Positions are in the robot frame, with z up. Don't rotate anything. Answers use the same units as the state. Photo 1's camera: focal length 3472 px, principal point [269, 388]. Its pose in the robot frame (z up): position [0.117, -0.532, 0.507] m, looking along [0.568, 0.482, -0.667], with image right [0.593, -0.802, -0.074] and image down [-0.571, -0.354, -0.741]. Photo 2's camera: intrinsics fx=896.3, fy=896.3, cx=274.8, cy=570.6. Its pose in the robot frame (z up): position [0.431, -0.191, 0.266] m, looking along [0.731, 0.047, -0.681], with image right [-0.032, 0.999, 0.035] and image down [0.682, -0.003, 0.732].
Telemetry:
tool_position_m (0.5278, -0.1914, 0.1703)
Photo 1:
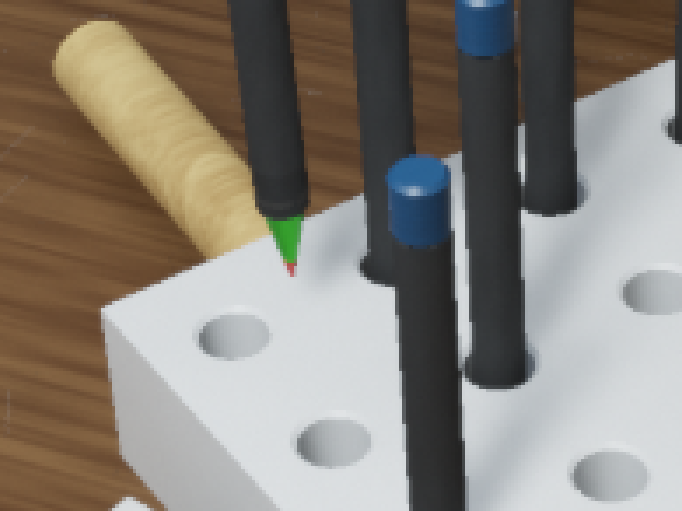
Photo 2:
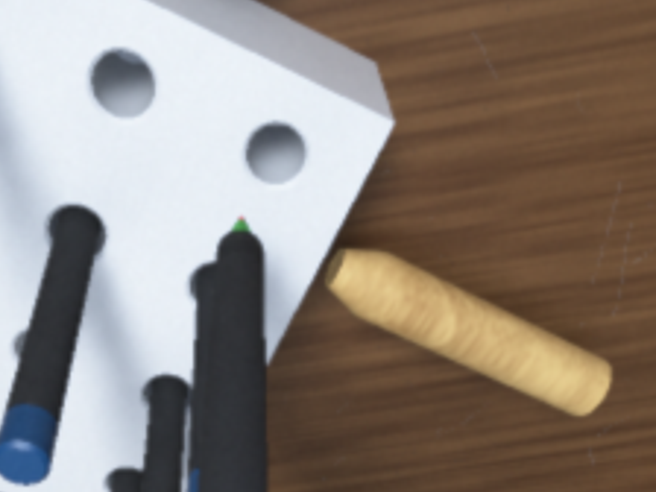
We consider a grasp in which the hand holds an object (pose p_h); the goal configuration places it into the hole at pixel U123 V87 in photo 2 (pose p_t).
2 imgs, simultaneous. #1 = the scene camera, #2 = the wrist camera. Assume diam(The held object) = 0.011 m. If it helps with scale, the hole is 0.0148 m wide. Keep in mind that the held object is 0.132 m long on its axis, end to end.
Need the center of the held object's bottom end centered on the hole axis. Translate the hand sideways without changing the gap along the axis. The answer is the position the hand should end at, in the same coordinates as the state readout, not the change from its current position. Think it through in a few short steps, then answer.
Now at (0.5278, -0.1914, 0.1703)
Move by (-0.0250, -0.0274, 0.0000)
x: 0.5278 - 0.0250 = 0.5028
y: -0.1914 - 0.0274 = -0.2188
z: 0.1703 + 0.0000 = 0.1703
Answer: (0.5028, -0.2188, 0.1703)
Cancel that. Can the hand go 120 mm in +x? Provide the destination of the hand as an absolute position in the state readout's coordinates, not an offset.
(0.6478, -0.1914, 0.1703)
